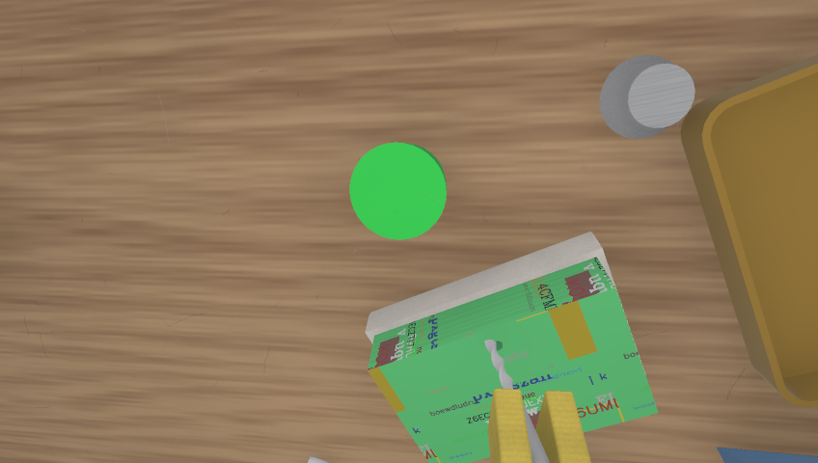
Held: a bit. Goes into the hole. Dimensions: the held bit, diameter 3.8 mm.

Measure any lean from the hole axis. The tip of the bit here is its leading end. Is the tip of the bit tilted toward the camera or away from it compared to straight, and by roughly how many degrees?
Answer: Away from the camera, 3.8°
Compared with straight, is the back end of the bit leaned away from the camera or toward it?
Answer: Toward the camera
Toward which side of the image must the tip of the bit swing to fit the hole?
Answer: Right
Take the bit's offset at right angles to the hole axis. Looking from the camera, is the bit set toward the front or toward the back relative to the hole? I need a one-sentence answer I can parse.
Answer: It is set toward the front.
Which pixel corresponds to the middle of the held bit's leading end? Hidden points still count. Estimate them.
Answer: (489, 341)
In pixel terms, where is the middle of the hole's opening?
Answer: (496, 346)
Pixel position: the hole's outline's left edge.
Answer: (490, 346)
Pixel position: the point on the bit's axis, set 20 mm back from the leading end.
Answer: (506, 380)
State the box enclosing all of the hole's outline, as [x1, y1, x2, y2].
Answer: [490, 341, 502, 350]
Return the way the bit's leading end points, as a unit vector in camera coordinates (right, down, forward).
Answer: [-0.09, -0.36, 0.93]
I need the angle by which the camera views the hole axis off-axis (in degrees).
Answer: 40.8
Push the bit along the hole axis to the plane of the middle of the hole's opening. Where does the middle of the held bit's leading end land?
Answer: (489, 335)
